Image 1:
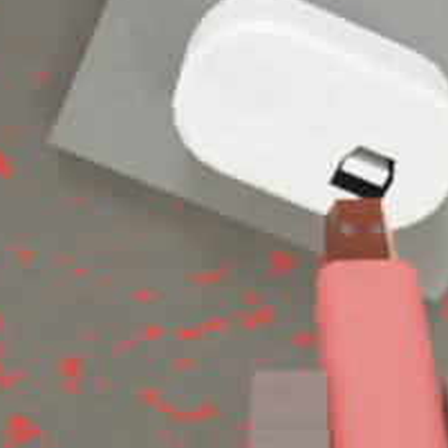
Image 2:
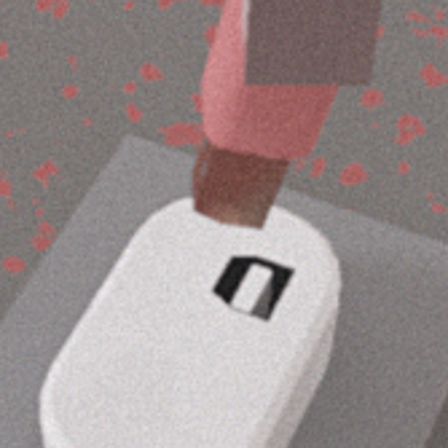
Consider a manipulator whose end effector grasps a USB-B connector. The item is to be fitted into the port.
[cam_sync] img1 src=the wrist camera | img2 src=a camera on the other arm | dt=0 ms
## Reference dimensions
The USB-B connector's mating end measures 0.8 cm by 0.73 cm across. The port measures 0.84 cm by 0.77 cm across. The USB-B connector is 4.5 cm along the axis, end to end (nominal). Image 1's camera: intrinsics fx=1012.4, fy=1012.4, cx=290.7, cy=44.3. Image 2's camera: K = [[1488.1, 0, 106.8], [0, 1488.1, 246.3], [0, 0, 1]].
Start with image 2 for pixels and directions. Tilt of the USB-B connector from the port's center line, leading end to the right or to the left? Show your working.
Leading end at (226,198)
10 mm back along its center line: (251,130)
If it were straight, that would be at (229,131)
The difference has a component of 21.7 px to the right
At about 10.28 px/mm, that's 21.7 / 10.28 = 2.1 mm
Its tail end leans asin(2.1 / 10) = 12° that way, so its leading end points to the left
Final answer: left
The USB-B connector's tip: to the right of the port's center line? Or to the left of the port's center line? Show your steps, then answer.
Leading end at (226,198), port at (251,284)
Gap along the axis ≈ 17.6 mm
Pushed straight in, it lands at (221,301)
Its miss has a component of 28.6 px to the left
Scale that way ≈ 8.93 px/mm
Offset = 28.6 / 8.93 = 3.2 mm
Final answer: left
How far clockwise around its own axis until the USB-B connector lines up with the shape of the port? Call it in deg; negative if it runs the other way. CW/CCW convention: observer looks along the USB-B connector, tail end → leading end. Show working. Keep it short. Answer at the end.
Across its leading end, its midline runs from (191,193) to (260,203)
Matched to the port, that would run from (194,182) to (258,214)
So it's rolled about 25° anticlockwise
Final answer: 25
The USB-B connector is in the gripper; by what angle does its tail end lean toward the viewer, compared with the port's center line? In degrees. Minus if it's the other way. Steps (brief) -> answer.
Leading end at (226,198)
10 mm back along its center line: (251,130)
If it were straight, that would be at (229,131)
The difference has a component of 4.1 px away from the viewer
At about 7.48 px/mm, that's 4.1 / 7.48 = 0.5 mm
Its tail end leans asin(0.5 / 10) = 3° that way, so its leading end points toward the viewer
Final answer: -3
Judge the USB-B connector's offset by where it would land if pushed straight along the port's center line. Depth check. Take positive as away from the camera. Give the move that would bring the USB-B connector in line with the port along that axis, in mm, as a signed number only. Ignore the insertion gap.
+2.6
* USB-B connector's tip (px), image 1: (356,218)
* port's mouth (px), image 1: (365,173)
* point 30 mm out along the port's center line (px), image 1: (382,300)
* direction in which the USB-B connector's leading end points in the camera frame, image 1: [-0.04, -0.56, 0.83]
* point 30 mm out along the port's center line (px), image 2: (264,96)
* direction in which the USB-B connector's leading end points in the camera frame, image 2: [-0.18, 0.64, 0.74]
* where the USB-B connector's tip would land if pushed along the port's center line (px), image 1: (349,152)
